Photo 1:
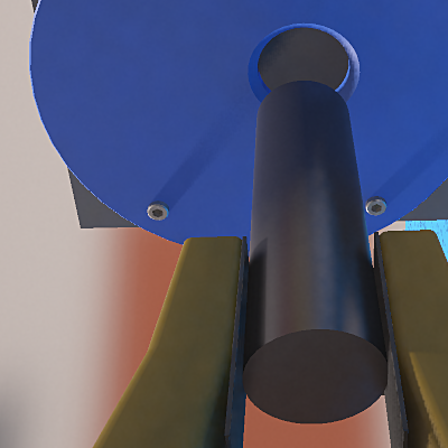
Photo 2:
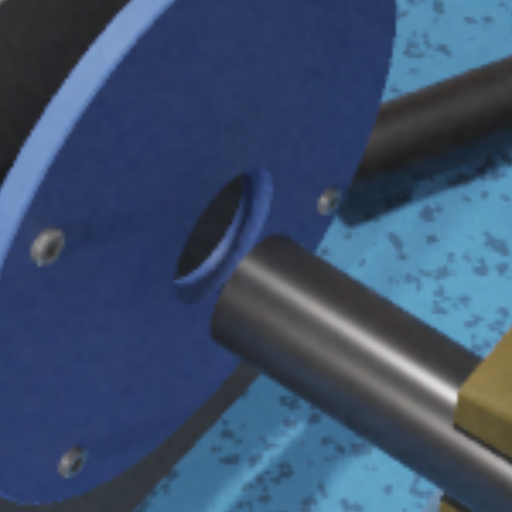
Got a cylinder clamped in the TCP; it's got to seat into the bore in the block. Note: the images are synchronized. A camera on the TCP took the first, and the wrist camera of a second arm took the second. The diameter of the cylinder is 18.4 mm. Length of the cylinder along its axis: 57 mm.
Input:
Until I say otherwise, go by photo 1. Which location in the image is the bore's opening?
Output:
x=303, y=73

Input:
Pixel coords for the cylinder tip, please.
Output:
x=303, y=120

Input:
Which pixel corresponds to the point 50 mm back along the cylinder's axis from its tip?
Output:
x=313, y=334

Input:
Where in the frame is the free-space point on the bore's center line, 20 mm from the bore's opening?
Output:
x=306, y=130

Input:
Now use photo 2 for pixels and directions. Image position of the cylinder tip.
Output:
x=250, y=288

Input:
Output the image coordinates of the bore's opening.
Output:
x=224, y=236

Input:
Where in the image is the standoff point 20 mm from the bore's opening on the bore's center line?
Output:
x=334, y=305

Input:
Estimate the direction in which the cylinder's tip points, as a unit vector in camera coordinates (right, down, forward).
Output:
[-0.81, -0.49, 0.31]

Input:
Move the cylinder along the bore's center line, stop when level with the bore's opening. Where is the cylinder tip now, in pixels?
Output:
x=201, y=257

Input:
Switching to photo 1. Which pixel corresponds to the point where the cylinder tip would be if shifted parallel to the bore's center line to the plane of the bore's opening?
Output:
x=302, y=95

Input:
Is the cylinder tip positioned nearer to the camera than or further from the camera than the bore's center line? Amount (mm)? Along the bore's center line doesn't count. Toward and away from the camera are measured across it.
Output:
further, 5.4 mm

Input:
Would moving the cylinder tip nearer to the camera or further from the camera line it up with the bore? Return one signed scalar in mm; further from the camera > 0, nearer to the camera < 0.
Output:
-5.4

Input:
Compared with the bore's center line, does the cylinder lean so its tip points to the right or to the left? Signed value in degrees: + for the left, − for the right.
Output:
1

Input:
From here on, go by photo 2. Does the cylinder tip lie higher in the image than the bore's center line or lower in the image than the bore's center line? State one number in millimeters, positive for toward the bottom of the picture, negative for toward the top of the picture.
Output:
4.4
